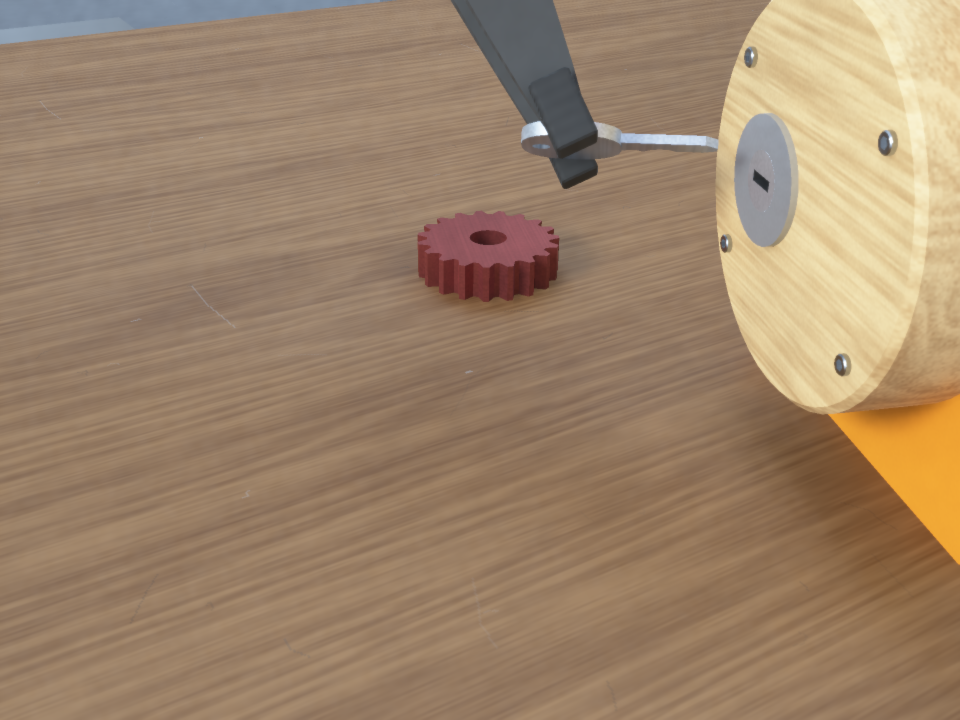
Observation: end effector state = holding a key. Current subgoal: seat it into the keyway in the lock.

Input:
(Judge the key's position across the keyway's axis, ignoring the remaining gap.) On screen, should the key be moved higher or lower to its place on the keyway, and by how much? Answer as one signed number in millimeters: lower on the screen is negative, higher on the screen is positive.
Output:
-8.3 mm
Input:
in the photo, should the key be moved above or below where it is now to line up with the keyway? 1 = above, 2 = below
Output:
2
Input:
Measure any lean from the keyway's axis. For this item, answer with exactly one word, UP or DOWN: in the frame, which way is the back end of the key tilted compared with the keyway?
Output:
UP
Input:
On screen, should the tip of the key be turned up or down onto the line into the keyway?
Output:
up
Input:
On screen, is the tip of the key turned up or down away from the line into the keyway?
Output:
down
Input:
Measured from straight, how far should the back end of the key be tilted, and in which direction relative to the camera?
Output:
17°, toward the camera
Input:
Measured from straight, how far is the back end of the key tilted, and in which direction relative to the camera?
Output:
17°, away from the camera
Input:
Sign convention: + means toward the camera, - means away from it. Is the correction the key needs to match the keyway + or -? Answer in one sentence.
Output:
The correction is +.
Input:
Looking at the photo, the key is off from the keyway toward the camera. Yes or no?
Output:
No
